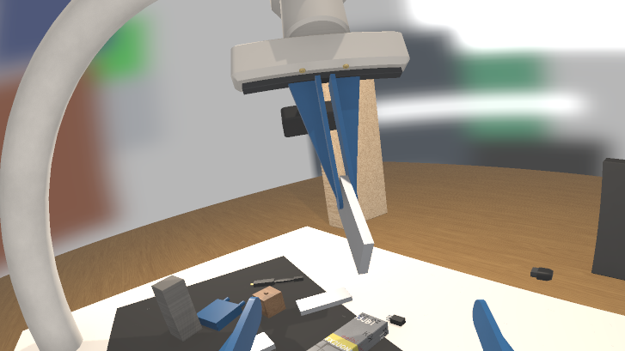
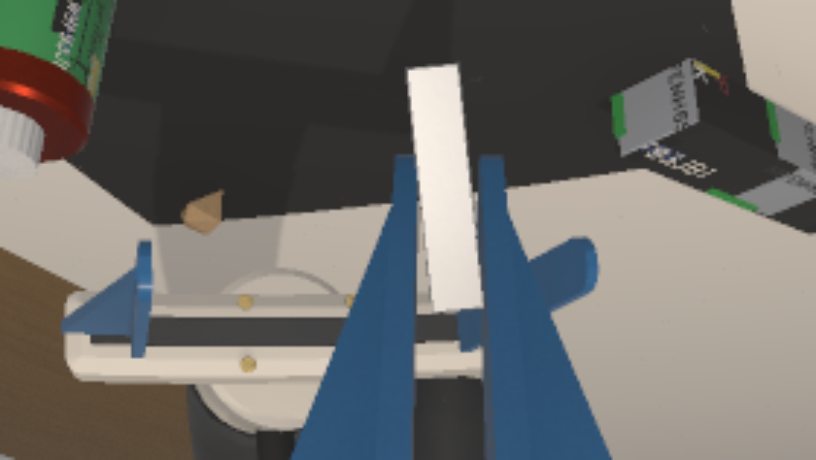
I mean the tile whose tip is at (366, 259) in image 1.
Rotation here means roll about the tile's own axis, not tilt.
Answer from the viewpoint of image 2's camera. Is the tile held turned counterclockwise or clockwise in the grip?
counterclockwise
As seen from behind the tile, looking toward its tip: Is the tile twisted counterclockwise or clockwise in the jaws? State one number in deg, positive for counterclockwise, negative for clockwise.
+7
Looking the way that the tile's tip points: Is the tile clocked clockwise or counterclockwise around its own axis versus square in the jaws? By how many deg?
counterclockwise, 7 degrees
